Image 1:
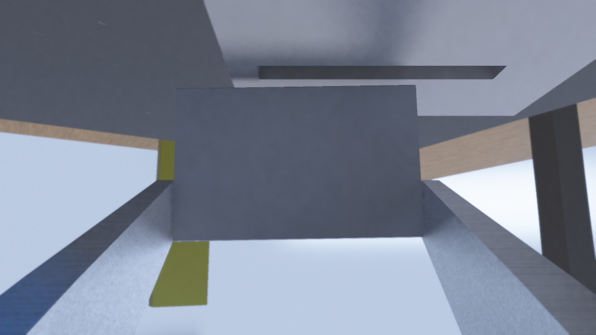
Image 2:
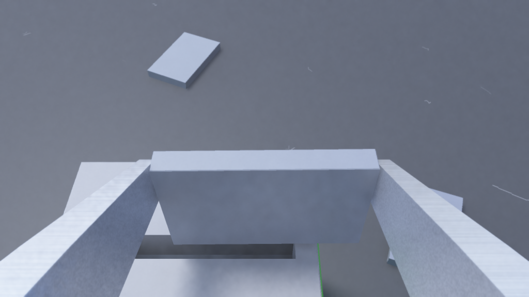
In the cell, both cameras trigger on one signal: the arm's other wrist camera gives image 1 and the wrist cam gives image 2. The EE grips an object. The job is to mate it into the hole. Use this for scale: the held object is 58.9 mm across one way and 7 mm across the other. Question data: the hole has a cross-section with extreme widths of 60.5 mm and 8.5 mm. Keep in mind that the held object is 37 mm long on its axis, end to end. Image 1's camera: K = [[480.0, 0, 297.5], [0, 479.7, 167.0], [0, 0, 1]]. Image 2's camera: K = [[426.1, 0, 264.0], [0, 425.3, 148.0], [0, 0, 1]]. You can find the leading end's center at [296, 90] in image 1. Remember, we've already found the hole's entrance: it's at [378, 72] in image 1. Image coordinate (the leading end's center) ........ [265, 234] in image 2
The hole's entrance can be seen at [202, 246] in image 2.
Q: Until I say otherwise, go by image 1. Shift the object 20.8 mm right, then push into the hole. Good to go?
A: No. Swing the object's rear end 3° to the near side, pivoting on its leading end. Then make that move, and slide it straight in.
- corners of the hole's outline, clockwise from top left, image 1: [256, 65], [507, 65], [493, 79], [259, 79]
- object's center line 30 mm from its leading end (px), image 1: [298, 209]
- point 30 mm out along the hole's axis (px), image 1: [383, 191]
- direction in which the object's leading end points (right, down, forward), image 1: [-0.02, -0.99, 0.15]
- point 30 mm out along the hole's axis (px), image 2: [190, 196]
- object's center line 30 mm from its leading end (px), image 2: [264, 176]
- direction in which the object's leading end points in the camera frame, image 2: [0.02, 0.67, 0.74]
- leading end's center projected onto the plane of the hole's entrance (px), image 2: [265, 240]
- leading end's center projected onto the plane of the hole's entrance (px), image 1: [296, 76]
